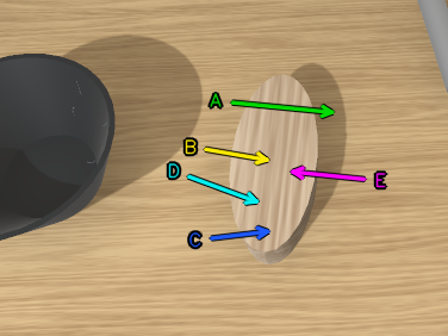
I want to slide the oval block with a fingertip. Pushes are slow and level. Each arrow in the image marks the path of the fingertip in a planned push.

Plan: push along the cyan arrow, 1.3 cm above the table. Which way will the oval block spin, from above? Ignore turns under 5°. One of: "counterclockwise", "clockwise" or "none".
counterclockwise
